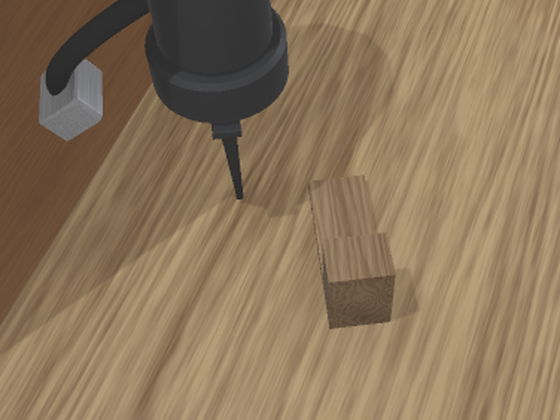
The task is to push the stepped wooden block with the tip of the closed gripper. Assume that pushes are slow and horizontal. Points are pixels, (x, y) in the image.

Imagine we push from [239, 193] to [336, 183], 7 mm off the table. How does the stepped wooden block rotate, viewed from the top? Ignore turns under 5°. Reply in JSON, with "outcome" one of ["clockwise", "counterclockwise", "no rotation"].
{"outcome": "clockwise"}

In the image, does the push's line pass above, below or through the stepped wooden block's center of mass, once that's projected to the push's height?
Above it

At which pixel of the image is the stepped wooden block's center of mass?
[352, 264]

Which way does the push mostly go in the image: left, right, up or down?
right
